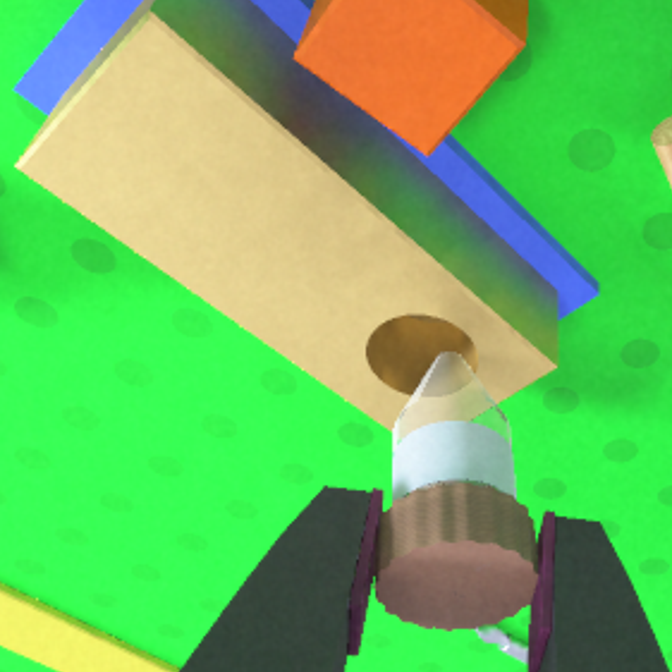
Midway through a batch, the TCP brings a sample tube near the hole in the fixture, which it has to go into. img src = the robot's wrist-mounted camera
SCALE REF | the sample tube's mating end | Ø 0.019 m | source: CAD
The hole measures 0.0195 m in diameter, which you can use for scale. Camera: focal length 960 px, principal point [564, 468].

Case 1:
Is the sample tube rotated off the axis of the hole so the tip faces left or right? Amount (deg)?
Left, 6.0°
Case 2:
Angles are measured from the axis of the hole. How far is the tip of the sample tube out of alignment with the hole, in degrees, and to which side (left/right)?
6.0 degrees, left
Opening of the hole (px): [422, 357]
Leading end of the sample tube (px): [449, 361]
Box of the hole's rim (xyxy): [365, 314, 478, 397]
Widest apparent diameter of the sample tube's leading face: 27 px
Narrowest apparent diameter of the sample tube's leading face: 20 px
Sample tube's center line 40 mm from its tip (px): [456, 549]
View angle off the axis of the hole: 43.3°
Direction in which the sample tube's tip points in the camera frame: [-0.10, -0.77, 0.63]
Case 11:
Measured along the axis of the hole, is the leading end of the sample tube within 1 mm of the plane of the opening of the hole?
Yes
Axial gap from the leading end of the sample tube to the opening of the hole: 0.4 mm
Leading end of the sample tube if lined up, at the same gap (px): [422, 359]
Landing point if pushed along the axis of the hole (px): [449, 359]
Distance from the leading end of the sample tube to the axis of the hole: 4.8 mm
